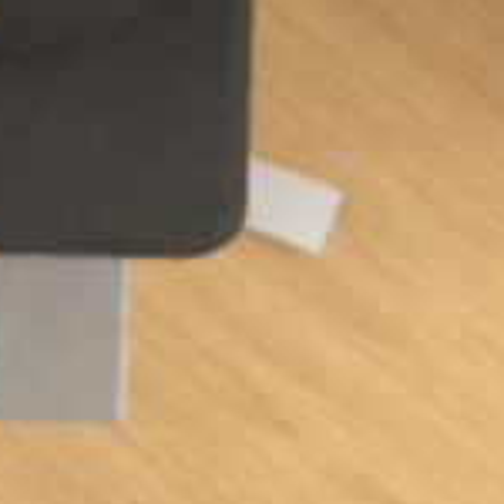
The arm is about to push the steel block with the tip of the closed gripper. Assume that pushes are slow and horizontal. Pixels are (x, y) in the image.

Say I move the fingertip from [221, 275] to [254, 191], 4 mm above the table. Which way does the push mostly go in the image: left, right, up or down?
up

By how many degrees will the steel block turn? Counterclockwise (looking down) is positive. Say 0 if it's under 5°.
-26
